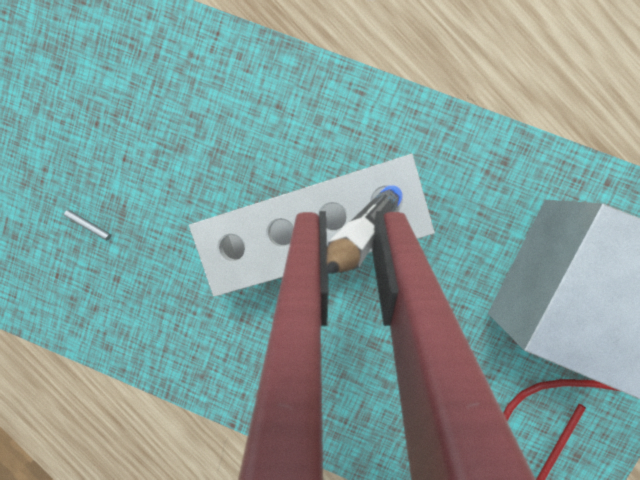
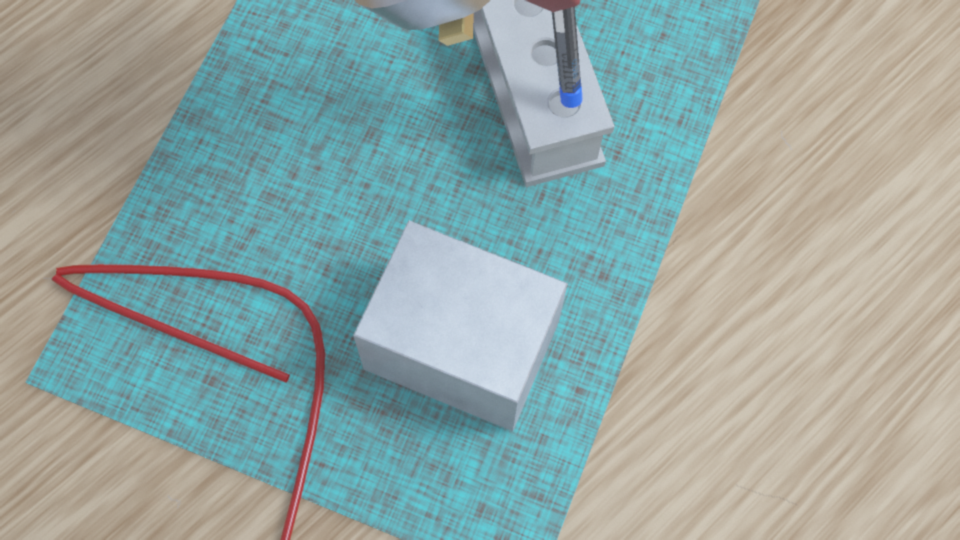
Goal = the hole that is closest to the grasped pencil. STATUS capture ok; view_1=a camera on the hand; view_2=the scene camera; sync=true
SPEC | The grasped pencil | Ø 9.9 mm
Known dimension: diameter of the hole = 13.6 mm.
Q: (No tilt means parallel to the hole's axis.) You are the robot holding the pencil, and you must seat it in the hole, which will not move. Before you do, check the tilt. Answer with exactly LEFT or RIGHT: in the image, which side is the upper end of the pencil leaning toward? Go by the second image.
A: LEFT
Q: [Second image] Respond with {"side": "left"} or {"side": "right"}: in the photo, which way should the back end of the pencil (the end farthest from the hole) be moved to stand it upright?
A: {"side": "right"}
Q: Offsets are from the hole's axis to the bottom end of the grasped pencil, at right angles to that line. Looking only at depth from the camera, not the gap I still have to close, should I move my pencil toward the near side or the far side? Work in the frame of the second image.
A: Toward the far side.
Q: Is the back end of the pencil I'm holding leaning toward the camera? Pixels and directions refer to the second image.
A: No.
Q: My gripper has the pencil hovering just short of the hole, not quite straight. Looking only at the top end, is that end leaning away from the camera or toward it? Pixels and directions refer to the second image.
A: Away from the camera.
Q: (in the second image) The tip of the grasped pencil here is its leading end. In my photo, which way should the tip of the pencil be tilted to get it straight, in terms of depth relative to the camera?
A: Away from the camera
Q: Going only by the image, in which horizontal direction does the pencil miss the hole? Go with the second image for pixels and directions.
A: Rightward
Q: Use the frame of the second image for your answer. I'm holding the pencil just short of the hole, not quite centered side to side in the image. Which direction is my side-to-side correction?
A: Leftward.
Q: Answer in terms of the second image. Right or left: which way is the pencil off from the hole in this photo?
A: It's off to the right.
